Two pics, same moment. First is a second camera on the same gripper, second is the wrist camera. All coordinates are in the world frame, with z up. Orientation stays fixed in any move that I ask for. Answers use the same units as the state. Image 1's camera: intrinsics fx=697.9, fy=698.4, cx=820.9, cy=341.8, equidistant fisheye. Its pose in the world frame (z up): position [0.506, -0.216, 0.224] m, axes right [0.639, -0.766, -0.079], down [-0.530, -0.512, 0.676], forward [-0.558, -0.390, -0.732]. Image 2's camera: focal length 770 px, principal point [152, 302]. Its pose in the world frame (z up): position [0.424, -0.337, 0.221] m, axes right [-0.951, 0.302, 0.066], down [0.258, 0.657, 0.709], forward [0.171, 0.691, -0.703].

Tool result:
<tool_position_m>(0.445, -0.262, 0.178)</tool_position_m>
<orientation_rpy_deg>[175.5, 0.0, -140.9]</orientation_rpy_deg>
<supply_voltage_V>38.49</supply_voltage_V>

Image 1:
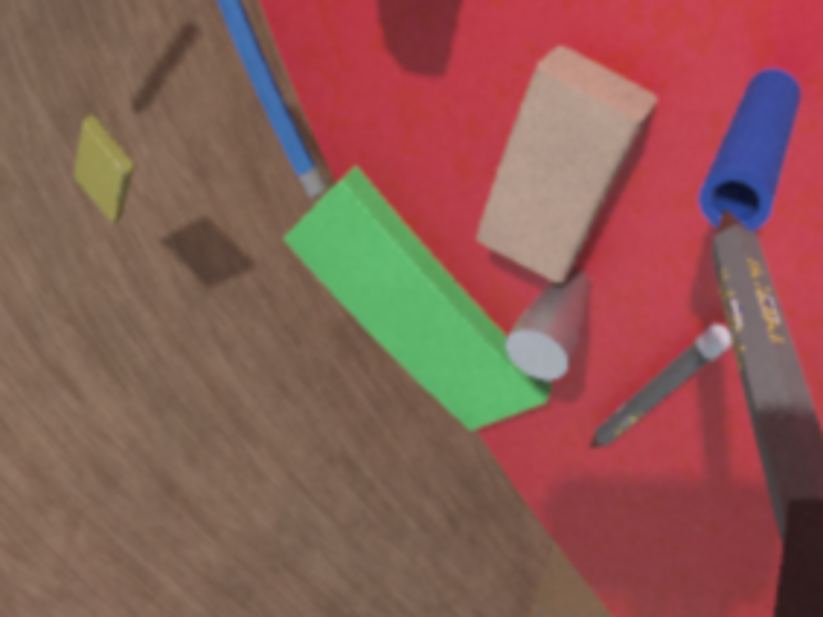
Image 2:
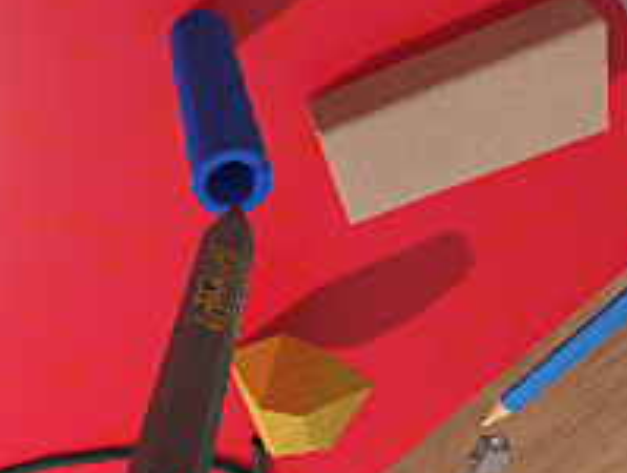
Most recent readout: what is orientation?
[175.5, 0.0, -140.9]
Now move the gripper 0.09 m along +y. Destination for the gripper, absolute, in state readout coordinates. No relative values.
(0.445, -0.172, 0.178)
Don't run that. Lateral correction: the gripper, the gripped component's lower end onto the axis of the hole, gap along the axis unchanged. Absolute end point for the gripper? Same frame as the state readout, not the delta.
(0.445, -0.263, 0.178)
